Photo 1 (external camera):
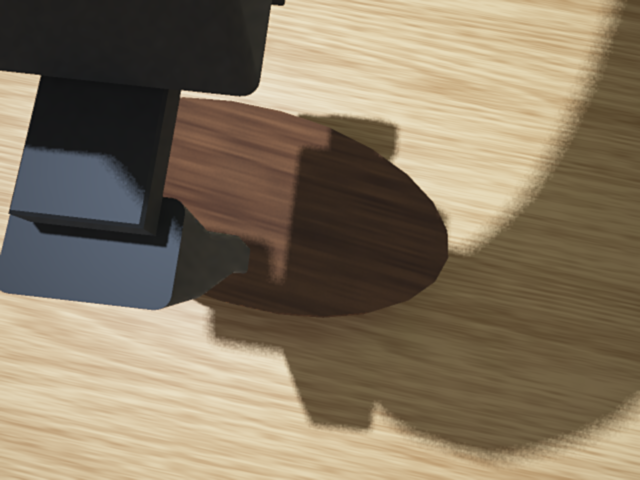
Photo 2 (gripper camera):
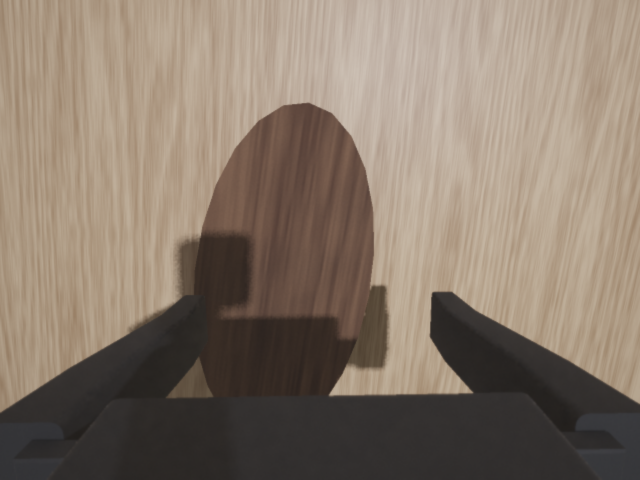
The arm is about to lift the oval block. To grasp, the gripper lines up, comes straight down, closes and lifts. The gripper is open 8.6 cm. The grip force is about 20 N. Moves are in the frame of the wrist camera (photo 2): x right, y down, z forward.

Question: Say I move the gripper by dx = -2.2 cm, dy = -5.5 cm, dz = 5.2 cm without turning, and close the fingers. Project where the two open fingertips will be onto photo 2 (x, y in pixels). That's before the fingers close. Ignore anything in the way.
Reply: [190, 190] and [360, 187]

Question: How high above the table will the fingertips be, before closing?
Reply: 1.3 cm

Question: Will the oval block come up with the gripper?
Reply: No.
